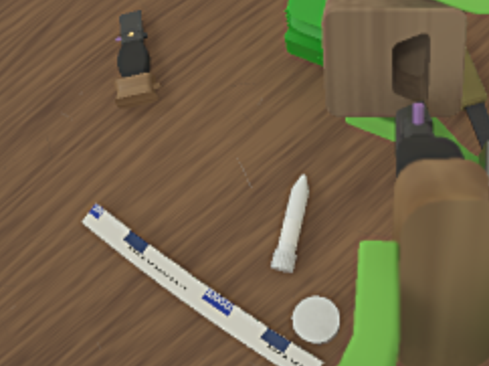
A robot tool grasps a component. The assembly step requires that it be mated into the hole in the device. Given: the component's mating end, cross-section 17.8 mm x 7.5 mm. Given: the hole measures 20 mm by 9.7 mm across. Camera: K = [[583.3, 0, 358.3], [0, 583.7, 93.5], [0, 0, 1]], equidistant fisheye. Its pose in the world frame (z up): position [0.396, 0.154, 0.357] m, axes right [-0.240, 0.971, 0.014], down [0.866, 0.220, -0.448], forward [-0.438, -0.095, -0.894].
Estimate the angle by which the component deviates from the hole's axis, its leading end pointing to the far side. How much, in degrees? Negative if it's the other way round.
13

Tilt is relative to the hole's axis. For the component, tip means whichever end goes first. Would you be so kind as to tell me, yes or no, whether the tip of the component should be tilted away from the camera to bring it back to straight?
No

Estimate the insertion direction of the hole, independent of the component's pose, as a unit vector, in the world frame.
[-0.81, -0.16, -0.57]

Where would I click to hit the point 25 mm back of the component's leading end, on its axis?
[419, 168]

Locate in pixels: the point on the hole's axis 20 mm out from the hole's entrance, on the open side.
[414, 108]

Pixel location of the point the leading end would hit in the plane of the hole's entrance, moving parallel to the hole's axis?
[408, 123]

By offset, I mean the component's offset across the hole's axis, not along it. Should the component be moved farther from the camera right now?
No

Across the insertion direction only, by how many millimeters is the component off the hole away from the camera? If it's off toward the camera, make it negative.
+16.2 mm

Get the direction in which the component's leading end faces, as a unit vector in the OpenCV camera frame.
[-0.01, -0.26, 0.97]

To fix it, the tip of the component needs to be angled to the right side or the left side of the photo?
It needs to be angled to the right side.

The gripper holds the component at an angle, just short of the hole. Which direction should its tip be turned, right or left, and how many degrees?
Right, 4 degrees

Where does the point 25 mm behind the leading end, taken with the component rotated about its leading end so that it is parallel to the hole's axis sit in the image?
[413, 191]

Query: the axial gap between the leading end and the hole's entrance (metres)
0.0044

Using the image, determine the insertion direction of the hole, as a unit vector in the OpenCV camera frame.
[0.03, -0.48, 0.88]

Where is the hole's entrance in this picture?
[410, 69]

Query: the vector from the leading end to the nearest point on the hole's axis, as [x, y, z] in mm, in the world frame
[-8.9, -2.5, 13.4]

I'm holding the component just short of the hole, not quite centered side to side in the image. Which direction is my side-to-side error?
Leftward.

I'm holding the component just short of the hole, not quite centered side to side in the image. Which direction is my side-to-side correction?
Rightward.

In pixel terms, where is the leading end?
[409, 132]

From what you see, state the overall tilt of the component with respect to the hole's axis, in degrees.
14
